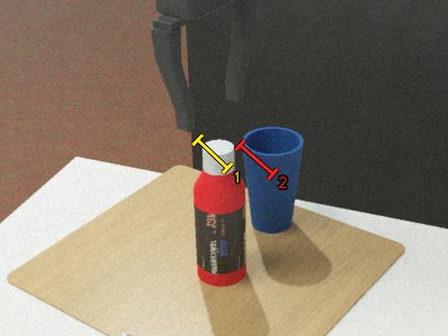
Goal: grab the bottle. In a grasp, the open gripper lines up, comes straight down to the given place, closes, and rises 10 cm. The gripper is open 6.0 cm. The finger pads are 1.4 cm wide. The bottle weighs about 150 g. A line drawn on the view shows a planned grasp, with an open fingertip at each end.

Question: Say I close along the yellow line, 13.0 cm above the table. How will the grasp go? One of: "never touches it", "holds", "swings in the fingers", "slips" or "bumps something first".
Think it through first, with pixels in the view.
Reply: Open fingertips: [197, 139] and [227, 168]
Way in: clear.
The fingers overlap it by 0.8 cm from their tips.
Width at the pads: 2.8 cm
Once gripped, the pads press on it head-on.
Weight: about 150 g
Center of mass: [220, 221], 0.3 cm horizontally from the middle of where it's gripped
The pads can hold that.
Answer: holds
